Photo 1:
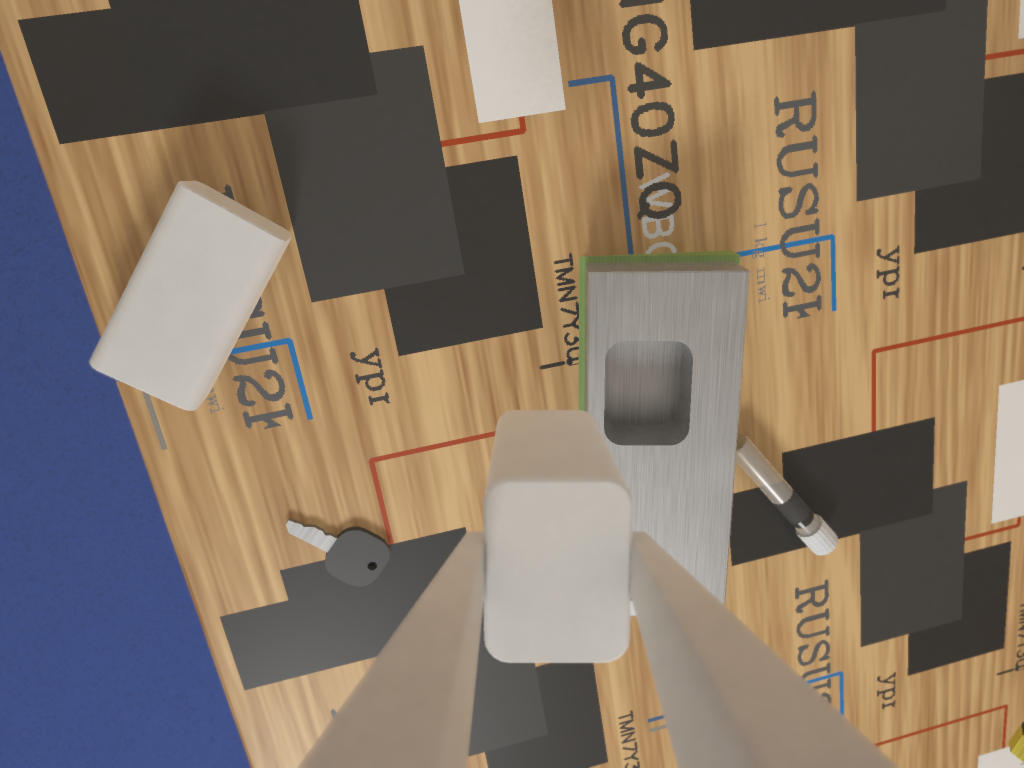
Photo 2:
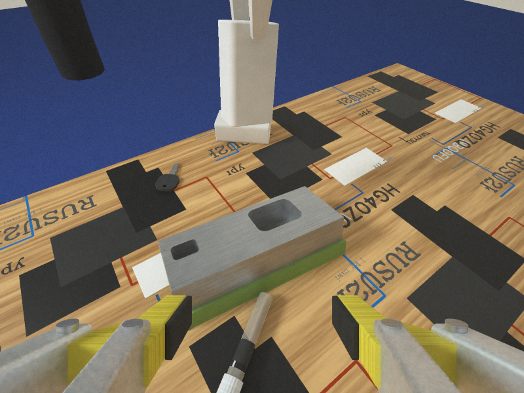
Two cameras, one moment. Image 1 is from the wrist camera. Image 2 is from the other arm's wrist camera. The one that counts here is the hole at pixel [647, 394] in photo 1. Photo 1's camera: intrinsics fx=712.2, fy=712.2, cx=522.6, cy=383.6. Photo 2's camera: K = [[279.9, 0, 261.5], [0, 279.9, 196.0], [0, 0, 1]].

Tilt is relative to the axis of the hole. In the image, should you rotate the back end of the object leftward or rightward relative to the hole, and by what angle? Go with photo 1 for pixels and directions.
Leftward, 4°
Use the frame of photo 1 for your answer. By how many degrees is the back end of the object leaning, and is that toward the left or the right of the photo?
4°, toward the right.
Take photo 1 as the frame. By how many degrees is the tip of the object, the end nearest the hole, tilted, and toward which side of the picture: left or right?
4° to the left
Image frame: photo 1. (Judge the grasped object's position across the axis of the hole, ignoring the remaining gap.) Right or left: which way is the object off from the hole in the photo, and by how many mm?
Left, 36 mm
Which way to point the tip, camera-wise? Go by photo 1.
Toward the camera.
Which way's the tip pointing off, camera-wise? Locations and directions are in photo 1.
Away from the camera.
